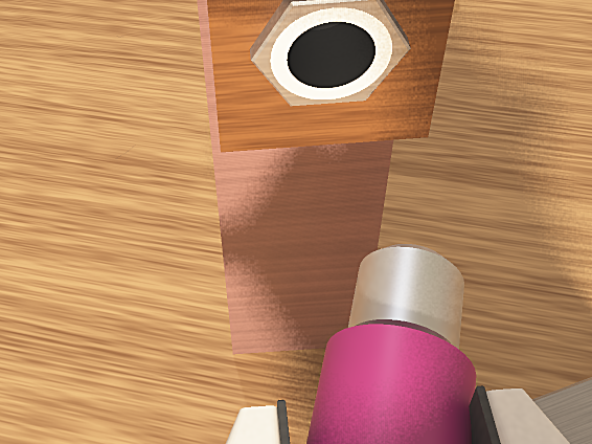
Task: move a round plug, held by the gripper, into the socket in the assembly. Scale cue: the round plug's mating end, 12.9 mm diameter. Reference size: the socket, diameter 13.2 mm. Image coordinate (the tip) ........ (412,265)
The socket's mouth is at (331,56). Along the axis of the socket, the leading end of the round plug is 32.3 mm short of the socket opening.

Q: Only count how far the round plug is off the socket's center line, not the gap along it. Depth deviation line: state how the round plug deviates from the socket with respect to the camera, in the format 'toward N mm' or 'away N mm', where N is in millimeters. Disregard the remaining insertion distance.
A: away 8.7 mm
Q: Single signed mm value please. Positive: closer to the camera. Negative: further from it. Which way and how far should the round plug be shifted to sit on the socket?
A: 8.7
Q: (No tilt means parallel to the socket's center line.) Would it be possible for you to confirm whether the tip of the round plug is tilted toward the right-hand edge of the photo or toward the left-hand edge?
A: It is tilted toward the right-hand edge.
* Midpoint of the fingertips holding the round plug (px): (374,423)
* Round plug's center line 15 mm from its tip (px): (397,372)
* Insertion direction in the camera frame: [-0.04, -0.73, 0.68]
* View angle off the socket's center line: 43°
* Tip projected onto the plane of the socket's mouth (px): (368,89)
